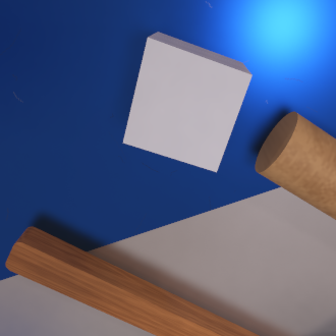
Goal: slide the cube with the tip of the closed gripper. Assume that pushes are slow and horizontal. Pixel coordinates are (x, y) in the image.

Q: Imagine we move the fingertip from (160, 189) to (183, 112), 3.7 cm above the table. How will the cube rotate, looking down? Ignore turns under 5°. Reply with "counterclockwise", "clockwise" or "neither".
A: neither
